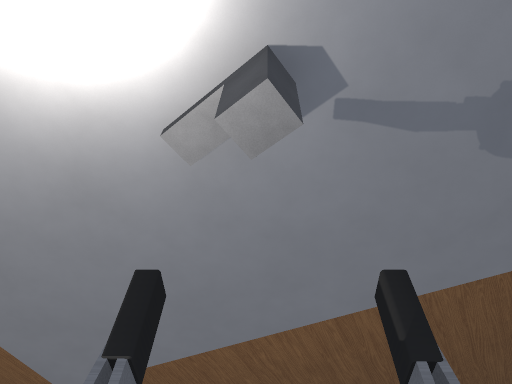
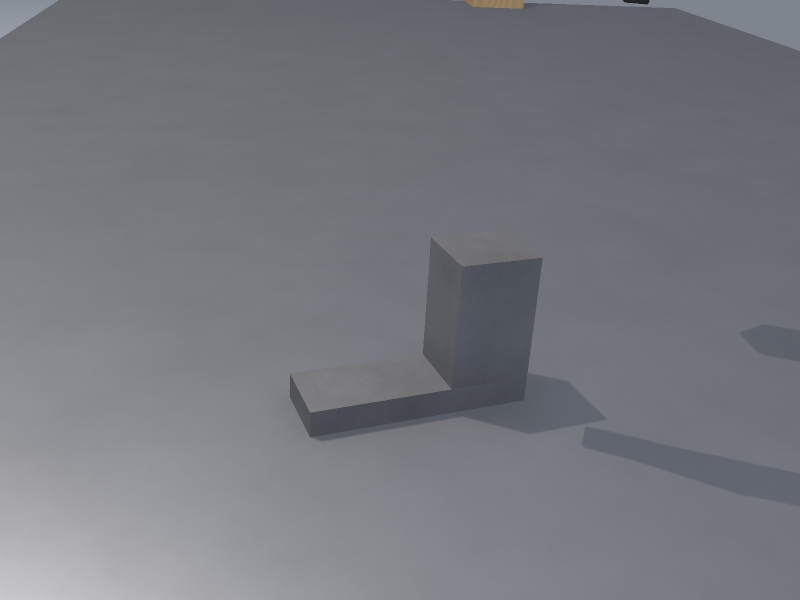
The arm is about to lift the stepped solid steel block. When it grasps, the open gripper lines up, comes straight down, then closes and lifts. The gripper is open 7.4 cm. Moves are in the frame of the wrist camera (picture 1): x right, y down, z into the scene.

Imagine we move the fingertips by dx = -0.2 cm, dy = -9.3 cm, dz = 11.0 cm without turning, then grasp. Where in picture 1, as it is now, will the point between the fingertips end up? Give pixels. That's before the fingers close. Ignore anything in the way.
[260, 95]

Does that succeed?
Yes.

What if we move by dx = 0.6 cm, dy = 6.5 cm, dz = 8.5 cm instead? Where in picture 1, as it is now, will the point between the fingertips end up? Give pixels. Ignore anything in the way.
[274, 362]

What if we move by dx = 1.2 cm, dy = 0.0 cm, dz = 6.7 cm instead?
[288, 252]
